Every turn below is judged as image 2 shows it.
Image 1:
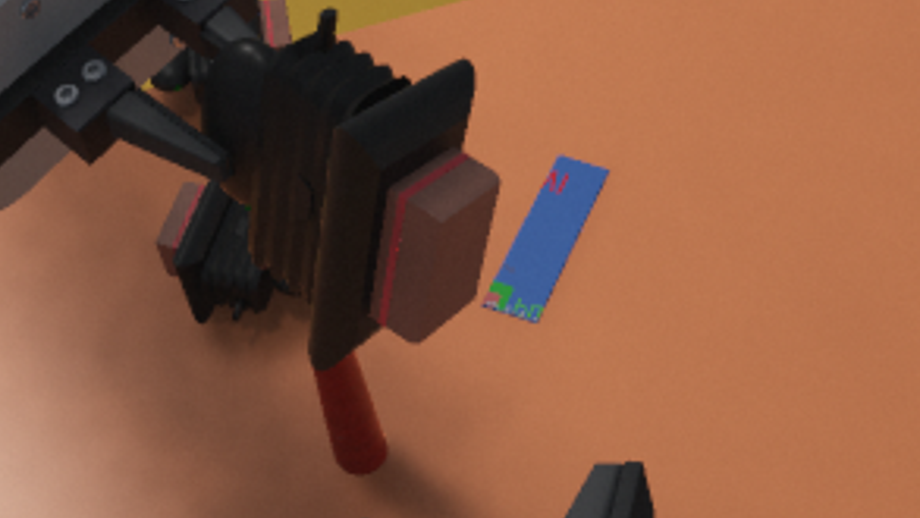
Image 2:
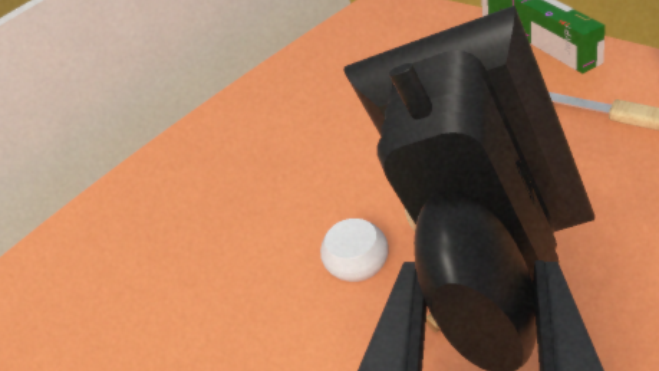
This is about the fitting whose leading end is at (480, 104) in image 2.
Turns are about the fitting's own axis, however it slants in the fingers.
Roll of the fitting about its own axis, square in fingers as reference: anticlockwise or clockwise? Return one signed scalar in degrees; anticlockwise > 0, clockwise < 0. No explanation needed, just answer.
21.2
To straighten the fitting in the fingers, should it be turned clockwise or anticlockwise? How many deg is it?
Clockwise, 21.2°
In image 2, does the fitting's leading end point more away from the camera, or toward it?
Away
